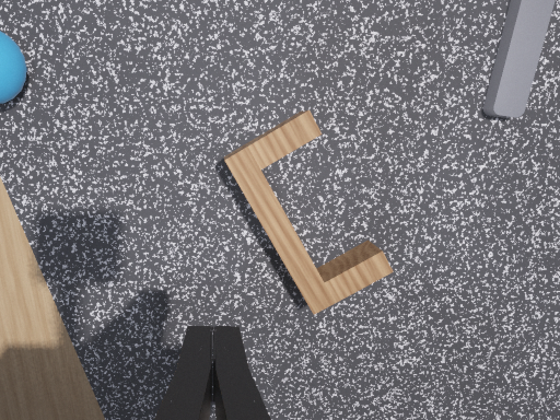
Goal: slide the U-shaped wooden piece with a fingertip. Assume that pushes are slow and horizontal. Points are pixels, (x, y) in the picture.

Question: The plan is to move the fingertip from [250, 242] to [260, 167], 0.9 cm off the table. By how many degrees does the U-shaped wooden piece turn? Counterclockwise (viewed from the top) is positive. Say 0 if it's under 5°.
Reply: -18

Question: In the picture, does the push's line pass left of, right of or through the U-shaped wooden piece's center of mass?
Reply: Left of it

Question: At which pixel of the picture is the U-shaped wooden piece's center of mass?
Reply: [295, 220]

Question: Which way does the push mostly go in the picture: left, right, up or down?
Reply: up
